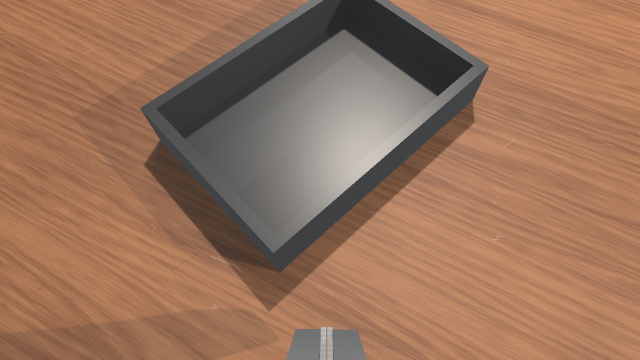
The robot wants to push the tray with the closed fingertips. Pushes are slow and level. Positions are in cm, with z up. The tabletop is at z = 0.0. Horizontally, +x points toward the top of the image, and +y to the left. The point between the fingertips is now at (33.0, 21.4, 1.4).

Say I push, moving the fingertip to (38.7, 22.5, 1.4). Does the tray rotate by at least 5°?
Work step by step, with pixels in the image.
The push goes from (326, 340) to (292, 163).
In the image, it goes mostly up.
The center of mass is at (319, 109). Projected to the push's height, it's at (319, 96).
The push's line passes left of the center of mass.
Pushing up, left of the center of mass, turns it clockwise.
Answer: Yes.

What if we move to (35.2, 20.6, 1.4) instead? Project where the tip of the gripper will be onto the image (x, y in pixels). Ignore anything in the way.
(354, 263)

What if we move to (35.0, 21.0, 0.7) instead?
(338, 275)
